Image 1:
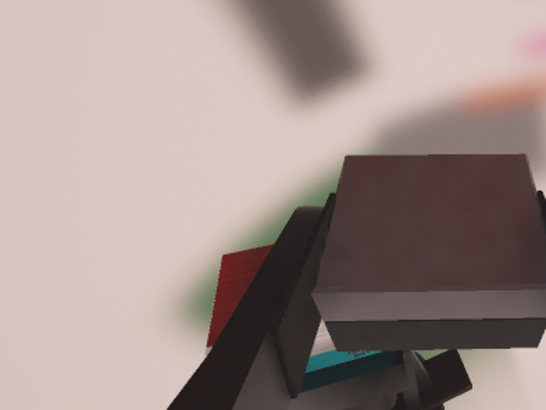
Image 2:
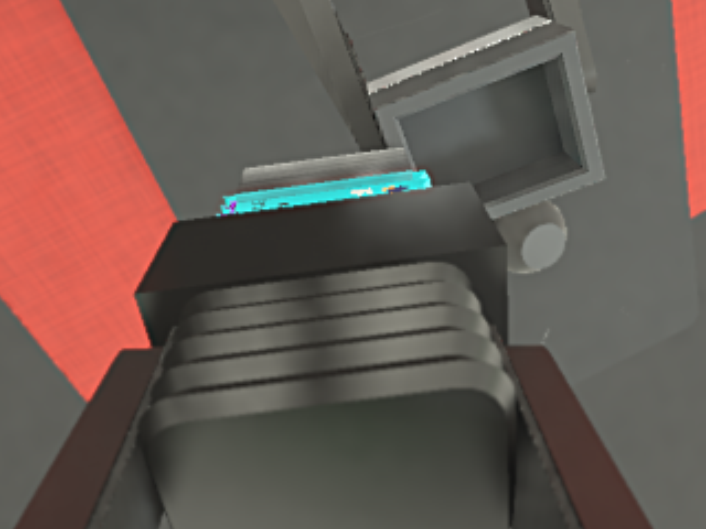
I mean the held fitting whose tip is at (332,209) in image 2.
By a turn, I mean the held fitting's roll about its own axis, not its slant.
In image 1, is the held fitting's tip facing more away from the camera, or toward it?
Toward

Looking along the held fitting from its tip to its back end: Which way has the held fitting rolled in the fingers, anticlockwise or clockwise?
Clockwise

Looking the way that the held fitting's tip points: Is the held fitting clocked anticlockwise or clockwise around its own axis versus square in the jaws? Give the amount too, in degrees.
8° anticlockwise

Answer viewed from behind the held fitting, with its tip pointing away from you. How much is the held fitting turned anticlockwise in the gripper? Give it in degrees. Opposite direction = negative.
8
